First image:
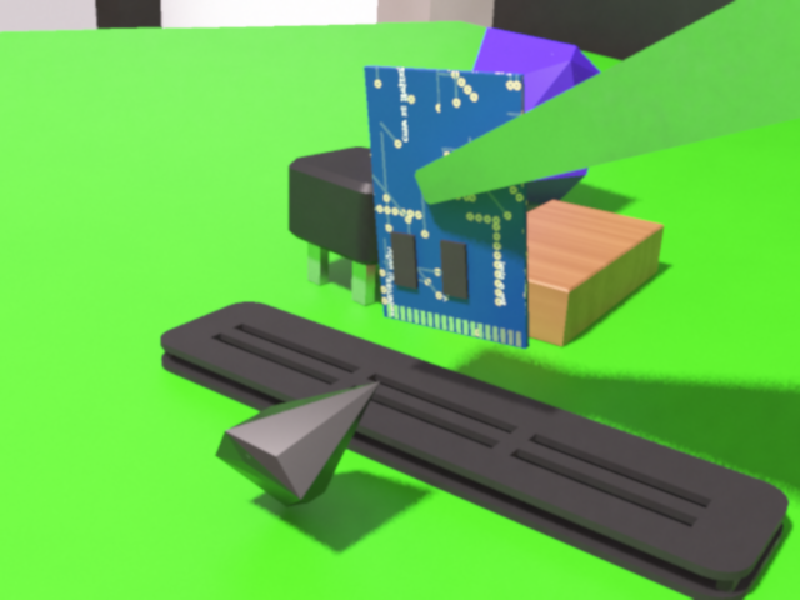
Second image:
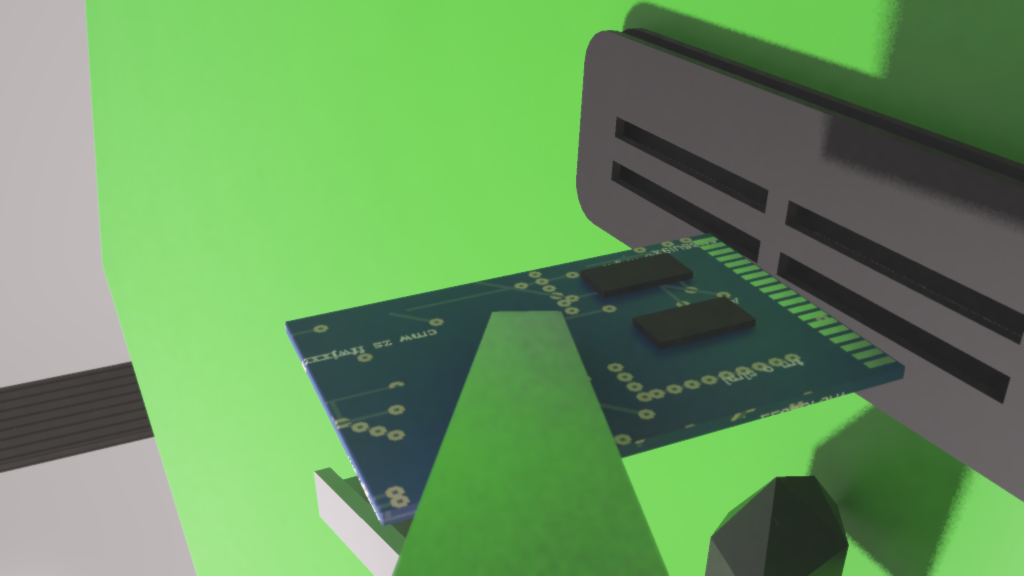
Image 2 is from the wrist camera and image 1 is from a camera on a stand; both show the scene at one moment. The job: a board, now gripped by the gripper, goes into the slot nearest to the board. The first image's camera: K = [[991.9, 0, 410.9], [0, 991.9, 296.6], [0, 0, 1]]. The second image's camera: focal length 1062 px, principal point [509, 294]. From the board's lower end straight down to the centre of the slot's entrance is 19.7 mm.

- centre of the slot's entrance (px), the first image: [439, 401]
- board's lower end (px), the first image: [453, 331]
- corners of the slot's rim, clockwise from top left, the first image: [366, 378], [375, 373], [518, 427], [510, 433]
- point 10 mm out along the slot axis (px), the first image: [442, 365]
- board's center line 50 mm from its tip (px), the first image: [442, 122]
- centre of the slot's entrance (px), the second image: [892, 264]
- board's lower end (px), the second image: [796, 296]
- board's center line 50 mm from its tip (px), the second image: [424, 386]
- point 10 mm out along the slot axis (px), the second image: [838, 277]
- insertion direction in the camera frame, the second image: [0.88, -0.18, 0.45]
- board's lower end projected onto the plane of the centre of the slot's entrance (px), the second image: [905, 270]
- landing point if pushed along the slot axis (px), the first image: [448, 404]
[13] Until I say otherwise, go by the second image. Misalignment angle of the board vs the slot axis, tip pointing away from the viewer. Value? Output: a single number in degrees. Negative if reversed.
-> -7
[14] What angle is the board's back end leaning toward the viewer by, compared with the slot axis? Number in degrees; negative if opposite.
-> -7
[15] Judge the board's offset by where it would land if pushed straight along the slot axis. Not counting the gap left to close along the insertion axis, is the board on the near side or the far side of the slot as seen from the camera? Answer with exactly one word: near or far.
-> near
